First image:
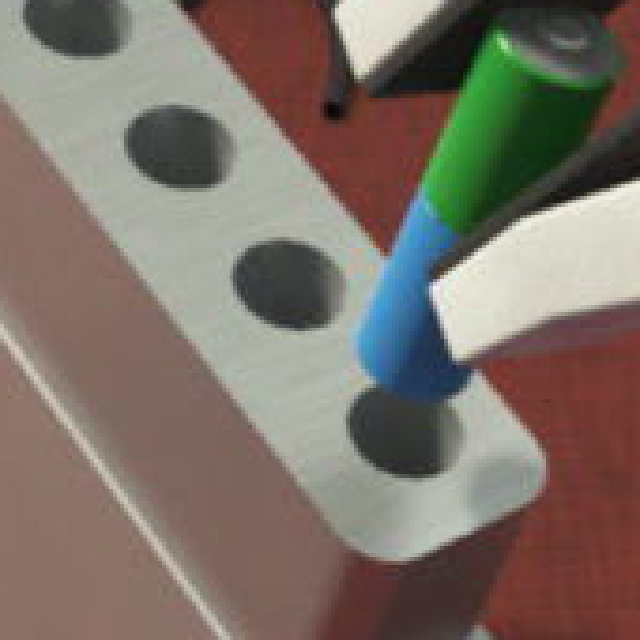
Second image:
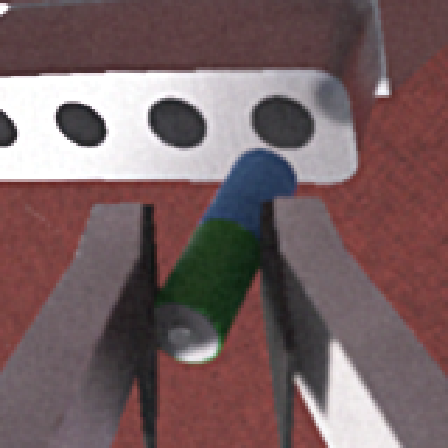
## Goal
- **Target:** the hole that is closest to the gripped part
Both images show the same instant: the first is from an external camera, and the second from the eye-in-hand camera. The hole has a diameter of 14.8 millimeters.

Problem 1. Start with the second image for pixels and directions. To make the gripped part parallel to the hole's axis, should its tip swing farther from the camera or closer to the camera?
Closer
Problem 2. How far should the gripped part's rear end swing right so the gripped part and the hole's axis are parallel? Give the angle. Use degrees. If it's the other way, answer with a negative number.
4
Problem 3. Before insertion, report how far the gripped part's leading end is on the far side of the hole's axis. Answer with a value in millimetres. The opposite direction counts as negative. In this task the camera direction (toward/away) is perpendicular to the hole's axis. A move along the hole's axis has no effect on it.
3.0
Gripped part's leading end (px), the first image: (412, 358)
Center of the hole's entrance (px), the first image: (406, 429)
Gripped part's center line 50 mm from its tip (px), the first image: (561, 37)
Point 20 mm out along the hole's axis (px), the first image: (447, 327)
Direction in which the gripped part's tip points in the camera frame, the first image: [-0.33, 0.67, 0.67]
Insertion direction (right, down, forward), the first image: [-0.26, 0.62, 0.74]
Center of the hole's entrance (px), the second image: (282, 123)
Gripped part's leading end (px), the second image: (265, 176)
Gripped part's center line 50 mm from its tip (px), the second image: (182, 333)
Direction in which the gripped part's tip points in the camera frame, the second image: [0.32, -0.60, 0.74]
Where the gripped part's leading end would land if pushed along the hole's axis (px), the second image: (281, 134)
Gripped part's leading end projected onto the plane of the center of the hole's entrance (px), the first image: (383, 434)
